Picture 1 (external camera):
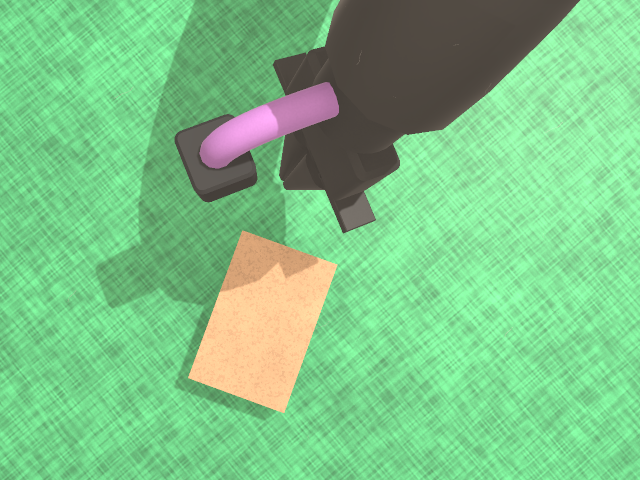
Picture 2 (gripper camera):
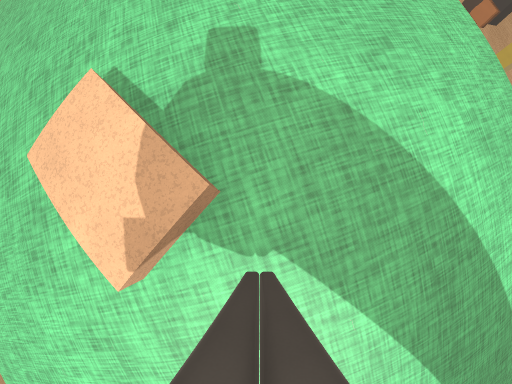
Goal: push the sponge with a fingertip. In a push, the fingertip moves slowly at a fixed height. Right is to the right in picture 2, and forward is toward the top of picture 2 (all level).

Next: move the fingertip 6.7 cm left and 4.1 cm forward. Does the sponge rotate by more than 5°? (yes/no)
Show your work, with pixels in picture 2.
The push goes from (259, 280) to (119, 185).
In picture 2, it goes mostly left.
The center of mass is at (108, 171). Projected to the push's height, it's at (100, 168).
The push's line passes through the center of mass.
Pushing left, through the center of mass, slides it with almost no turn.
Answer: no
